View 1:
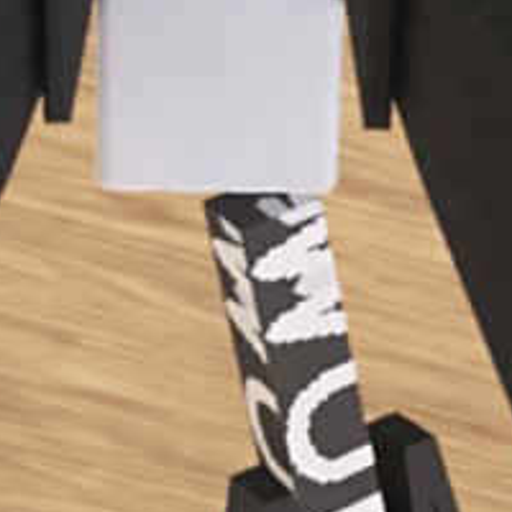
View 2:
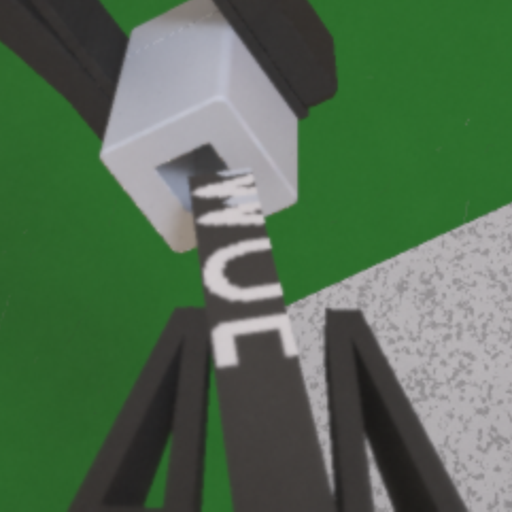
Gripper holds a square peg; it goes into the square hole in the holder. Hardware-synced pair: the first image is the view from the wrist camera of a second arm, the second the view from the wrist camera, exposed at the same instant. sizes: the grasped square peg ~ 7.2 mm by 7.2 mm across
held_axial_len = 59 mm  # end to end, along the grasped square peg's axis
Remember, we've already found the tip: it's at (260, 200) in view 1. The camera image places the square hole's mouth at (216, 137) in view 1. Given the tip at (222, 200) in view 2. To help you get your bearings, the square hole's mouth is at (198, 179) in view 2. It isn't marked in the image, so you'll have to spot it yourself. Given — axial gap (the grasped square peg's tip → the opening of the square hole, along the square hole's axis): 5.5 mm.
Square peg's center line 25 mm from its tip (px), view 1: (318, 475)

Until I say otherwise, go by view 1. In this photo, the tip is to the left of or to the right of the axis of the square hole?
Right

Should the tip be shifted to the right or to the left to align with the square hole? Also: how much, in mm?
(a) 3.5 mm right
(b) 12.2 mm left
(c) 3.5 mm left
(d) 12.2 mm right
c

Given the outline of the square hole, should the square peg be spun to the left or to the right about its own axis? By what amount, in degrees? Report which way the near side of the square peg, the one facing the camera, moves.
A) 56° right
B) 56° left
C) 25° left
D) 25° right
C

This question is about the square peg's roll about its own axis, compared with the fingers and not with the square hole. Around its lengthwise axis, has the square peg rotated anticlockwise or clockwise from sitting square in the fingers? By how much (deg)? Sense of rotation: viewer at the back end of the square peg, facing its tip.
Anticlockwise, 6°
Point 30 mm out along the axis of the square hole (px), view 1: (210, 465)
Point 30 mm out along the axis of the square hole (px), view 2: (174, 384)
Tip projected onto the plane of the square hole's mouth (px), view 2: (225, 169)
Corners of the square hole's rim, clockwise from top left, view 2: (154, 169), (209, 143), (243, 189), (189, 213)
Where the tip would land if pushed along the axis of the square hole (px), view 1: (261, 137)

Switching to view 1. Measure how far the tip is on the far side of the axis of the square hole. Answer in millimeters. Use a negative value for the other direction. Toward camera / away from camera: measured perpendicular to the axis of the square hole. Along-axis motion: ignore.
+0.3

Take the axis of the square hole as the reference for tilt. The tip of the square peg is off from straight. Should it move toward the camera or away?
toward

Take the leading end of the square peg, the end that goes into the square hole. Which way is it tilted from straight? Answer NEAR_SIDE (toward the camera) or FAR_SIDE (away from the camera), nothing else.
FAR_SIDE
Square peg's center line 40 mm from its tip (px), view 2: (273, 468)
